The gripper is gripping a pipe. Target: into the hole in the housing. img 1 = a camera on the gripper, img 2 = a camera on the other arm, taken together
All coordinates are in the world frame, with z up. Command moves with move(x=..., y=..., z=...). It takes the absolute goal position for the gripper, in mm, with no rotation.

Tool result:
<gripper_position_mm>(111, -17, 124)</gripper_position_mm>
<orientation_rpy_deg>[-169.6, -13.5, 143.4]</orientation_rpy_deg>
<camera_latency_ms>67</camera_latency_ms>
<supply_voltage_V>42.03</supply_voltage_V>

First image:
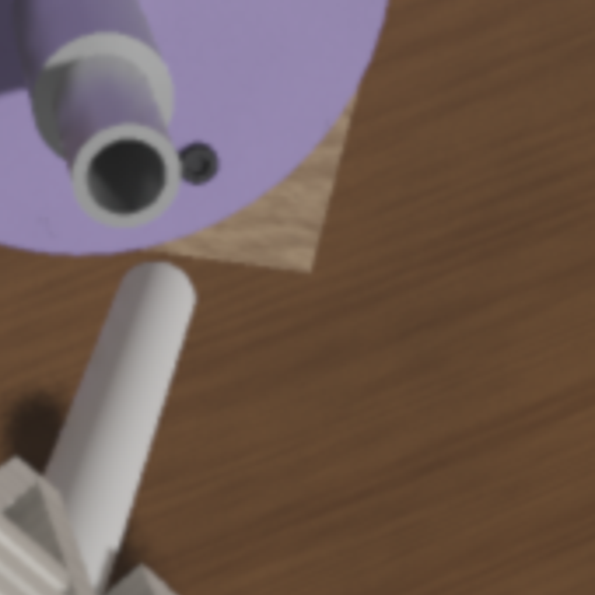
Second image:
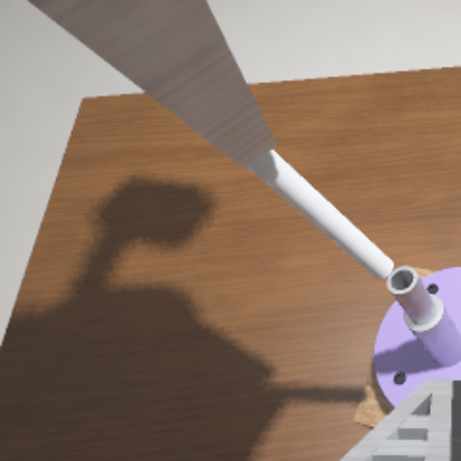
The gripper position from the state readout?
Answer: (111, -17, 124)
